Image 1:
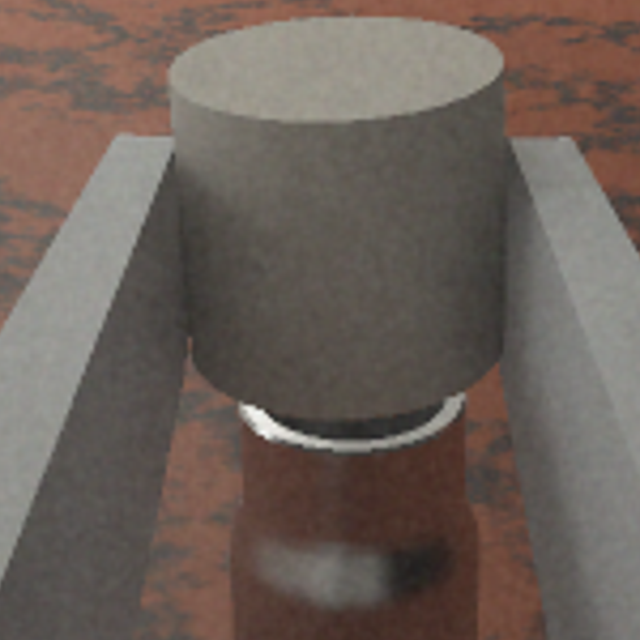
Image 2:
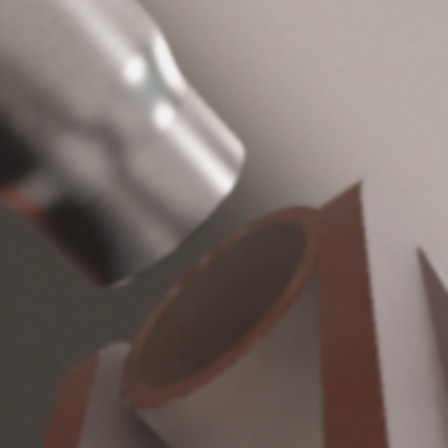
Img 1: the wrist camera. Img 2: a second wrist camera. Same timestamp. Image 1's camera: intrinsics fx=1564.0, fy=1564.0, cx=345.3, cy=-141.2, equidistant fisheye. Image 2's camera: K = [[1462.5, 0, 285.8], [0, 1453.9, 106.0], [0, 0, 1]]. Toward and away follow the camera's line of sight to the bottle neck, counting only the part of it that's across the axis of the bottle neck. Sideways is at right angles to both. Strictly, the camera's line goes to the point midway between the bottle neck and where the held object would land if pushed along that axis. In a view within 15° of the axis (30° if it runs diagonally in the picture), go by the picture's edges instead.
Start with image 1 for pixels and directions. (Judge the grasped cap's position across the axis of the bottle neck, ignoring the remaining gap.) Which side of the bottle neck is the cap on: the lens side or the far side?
the lens side
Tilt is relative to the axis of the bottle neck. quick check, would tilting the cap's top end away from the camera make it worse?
no
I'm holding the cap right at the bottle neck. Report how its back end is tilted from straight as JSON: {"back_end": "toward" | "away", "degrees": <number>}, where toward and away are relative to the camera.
{"back_end": "toward", "degrees": 2}
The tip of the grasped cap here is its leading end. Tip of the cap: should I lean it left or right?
Left.
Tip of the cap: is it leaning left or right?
Right.
